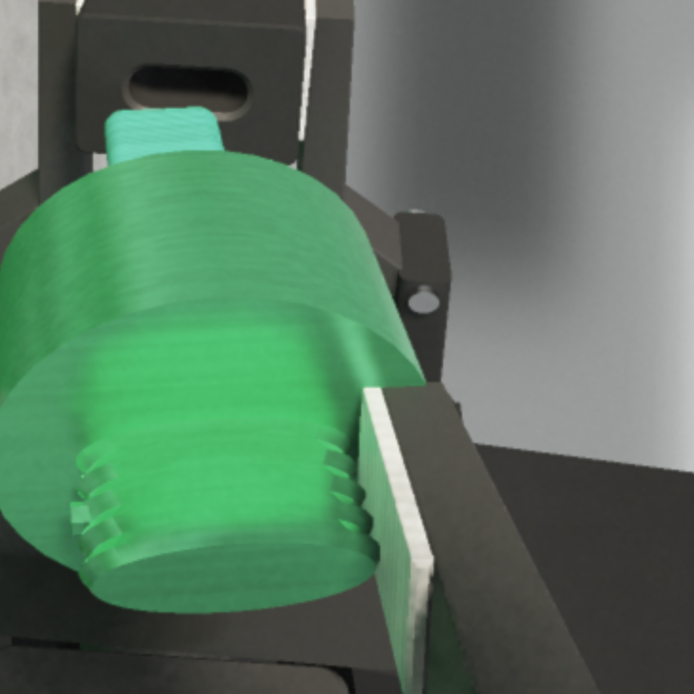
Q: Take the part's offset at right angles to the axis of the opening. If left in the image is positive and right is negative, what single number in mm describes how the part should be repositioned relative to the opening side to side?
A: -2.6 mm

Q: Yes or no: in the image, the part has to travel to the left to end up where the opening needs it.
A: No

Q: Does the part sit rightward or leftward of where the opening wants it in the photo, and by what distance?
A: Leftward, 2.6 mm

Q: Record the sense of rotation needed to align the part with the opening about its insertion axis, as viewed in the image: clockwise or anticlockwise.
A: clockwise

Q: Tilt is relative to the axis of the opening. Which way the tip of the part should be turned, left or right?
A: It should be turned to the right.
